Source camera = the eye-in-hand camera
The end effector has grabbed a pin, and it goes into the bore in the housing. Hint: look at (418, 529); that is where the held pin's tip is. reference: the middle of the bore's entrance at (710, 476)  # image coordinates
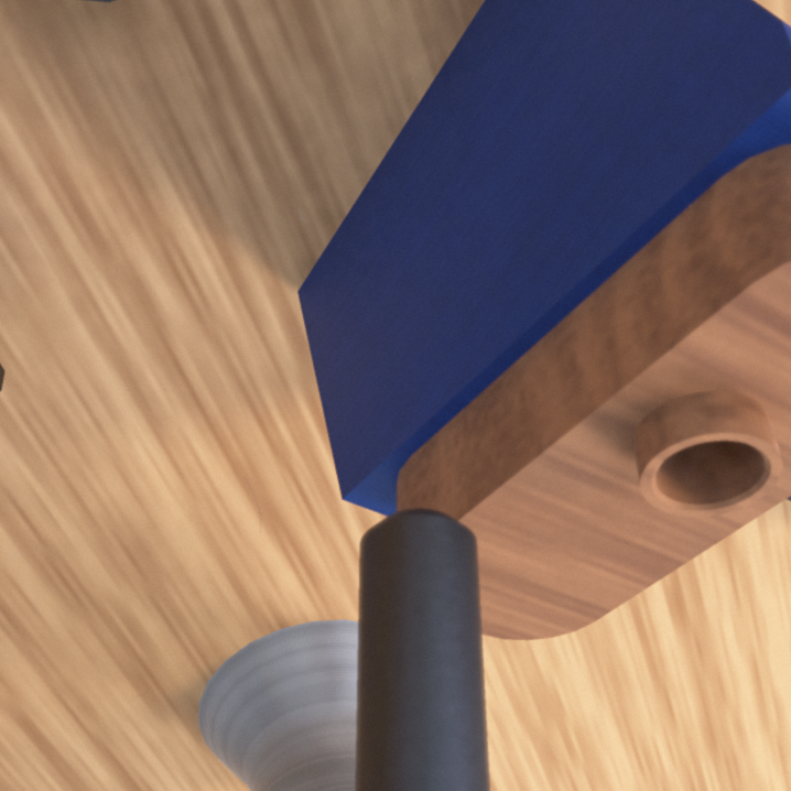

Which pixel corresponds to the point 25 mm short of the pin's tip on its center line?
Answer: (422, 758)

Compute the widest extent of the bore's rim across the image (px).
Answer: 111 px

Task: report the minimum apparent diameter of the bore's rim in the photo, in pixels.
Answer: 62 px

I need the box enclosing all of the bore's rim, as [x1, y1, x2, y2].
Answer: [656, 443, 766, 508]

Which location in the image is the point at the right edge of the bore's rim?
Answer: (766, 470)

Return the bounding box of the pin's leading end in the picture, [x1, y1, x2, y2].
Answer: [378, 508, 457, 549]

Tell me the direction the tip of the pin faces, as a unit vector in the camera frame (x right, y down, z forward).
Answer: [-0.03, -0.78, 0.62]

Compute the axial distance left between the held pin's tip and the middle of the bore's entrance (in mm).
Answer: 11.6 mm

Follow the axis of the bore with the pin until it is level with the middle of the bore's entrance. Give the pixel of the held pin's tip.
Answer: (416, 444)

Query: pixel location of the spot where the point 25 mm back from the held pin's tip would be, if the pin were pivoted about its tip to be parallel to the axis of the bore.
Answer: (423, 753)

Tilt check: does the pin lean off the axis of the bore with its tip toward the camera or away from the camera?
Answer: Toward

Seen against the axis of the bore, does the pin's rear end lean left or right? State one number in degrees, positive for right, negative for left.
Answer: -1

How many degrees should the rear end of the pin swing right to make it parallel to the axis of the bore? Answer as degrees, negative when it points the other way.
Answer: +1

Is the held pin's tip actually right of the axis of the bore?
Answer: No

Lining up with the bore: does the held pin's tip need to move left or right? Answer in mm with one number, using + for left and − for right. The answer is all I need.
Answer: -33.7

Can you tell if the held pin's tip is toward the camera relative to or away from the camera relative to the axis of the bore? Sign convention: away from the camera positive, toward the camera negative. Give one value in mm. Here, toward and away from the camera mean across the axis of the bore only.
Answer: -13.3

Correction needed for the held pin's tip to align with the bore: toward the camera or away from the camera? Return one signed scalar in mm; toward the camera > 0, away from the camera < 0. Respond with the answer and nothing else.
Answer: -13.3
